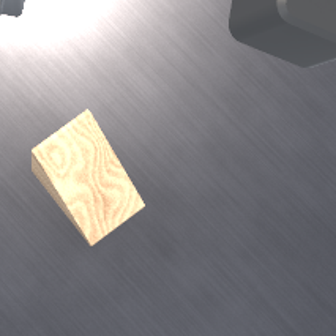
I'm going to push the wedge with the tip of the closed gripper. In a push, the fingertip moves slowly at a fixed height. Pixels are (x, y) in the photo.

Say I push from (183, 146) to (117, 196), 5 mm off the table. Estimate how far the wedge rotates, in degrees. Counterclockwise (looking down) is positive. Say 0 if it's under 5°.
-32
